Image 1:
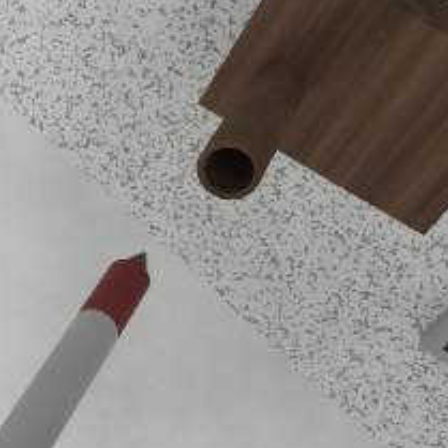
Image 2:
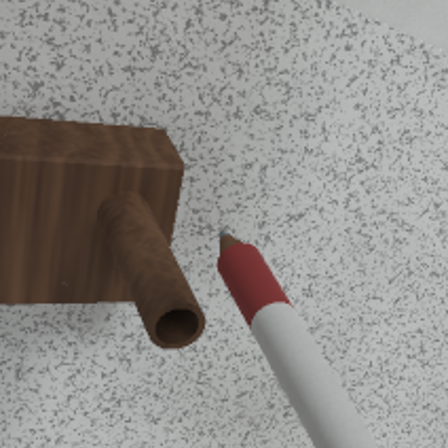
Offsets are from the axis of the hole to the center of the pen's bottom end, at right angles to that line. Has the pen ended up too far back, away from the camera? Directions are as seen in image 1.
Yes
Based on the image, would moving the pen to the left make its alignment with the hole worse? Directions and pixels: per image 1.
Yes
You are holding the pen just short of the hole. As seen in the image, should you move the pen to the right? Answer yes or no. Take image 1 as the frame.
Yes
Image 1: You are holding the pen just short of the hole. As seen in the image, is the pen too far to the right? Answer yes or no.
No
